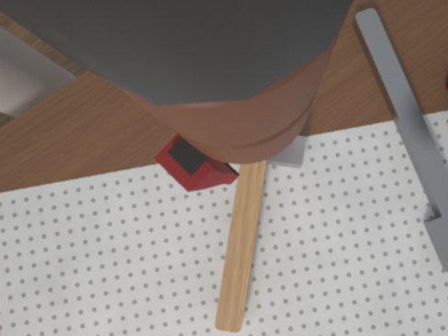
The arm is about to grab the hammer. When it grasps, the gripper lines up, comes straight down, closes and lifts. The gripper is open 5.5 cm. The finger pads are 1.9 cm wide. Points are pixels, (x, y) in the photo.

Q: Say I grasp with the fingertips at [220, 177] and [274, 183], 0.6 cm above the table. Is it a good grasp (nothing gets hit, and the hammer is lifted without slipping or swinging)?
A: Yes.
